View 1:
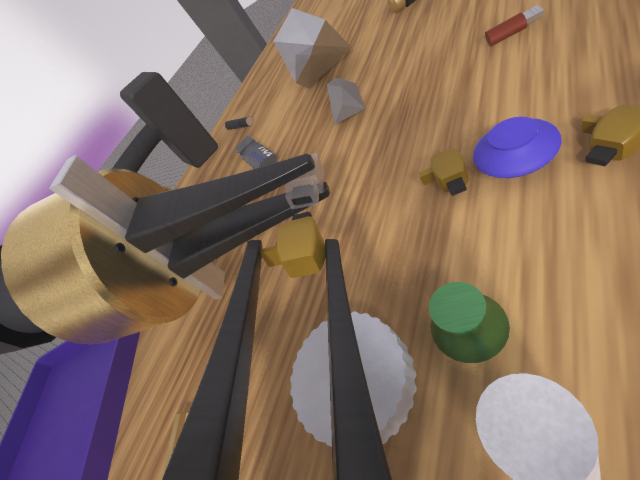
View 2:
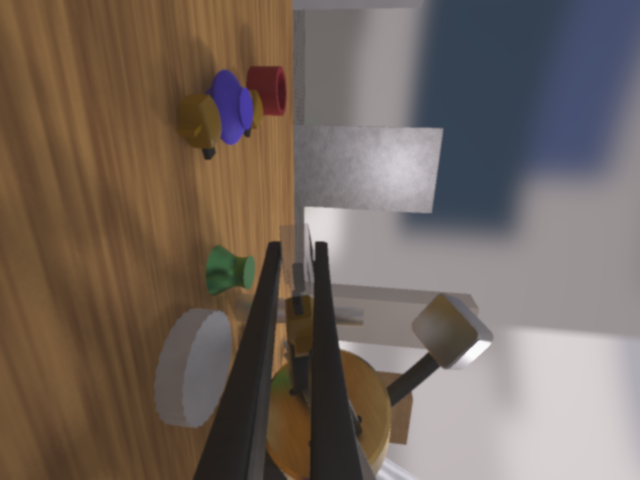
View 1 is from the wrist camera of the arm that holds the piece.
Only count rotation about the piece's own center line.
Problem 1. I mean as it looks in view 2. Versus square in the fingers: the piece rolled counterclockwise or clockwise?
Clockwise
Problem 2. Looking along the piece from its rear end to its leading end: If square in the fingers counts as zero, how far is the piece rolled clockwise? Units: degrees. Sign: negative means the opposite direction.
-18
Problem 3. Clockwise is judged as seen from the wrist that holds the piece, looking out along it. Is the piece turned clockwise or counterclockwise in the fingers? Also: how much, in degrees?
18° counterclockwise
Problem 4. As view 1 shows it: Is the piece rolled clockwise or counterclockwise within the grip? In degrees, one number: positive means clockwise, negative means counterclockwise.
-18
